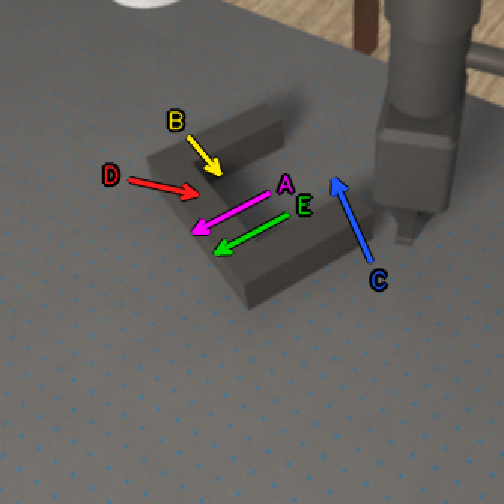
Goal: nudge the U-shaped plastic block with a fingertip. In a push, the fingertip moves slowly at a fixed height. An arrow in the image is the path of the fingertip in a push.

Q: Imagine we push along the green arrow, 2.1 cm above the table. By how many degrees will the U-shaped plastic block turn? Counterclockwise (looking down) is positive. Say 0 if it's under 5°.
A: -18

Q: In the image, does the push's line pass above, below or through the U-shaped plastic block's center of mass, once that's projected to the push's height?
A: Below it

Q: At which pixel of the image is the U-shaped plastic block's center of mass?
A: (243, 205)
